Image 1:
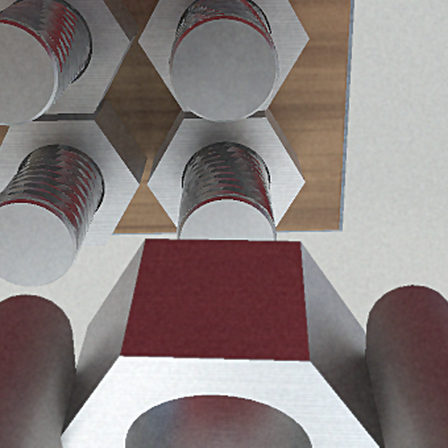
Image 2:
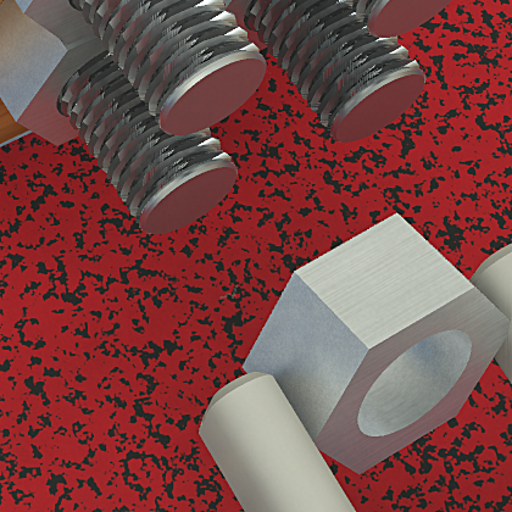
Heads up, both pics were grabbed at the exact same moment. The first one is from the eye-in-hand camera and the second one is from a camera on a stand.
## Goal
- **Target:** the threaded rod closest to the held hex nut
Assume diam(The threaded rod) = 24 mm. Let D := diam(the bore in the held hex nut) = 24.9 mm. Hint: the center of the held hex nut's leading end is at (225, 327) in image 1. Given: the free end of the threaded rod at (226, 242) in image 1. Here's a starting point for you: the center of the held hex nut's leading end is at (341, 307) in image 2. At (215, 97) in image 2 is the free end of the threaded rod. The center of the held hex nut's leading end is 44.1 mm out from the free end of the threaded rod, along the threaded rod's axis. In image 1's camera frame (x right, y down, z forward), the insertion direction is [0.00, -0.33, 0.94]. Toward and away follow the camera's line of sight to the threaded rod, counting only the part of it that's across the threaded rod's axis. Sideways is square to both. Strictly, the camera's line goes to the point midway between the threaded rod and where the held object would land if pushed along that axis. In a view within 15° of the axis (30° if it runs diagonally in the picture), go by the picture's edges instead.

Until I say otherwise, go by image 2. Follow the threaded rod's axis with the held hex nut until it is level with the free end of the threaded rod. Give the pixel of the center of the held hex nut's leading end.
(211, 122)
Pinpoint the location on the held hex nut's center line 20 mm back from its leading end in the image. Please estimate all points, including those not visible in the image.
(413, 382)
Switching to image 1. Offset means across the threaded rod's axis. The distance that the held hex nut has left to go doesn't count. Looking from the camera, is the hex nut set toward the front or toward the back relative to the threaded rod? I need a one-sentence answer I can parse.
It is set toward the front.
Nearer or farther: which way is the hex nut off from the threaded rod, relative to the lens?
Nearer
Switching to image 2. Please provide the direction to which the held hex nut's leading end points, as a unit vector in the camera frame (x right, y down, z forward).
[-0.50, -0.61, 0.61]
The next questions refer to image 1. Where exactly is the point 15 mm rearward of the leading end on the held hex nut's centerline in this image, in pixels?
(220, 414)
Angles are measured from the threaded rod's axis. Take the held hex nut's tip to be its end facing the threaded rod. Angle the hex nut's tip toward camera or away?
away
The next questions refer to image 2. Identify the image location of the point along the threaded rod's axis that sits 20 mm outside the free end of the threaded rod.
(274, 180)
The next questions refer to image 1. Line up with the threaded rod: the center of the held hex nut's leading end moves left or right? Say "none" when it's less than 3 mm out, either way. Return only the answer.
none
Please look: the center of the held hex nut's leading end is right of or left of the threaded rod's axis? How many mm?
0 mm
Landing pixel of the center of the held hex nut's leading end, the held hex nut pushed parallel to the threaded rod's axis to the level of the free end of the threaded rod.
(224, 205)
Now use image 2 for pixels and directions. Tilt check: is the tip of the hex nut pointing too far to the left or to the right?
left
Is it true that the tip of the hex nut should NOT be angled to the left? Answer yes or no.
yes
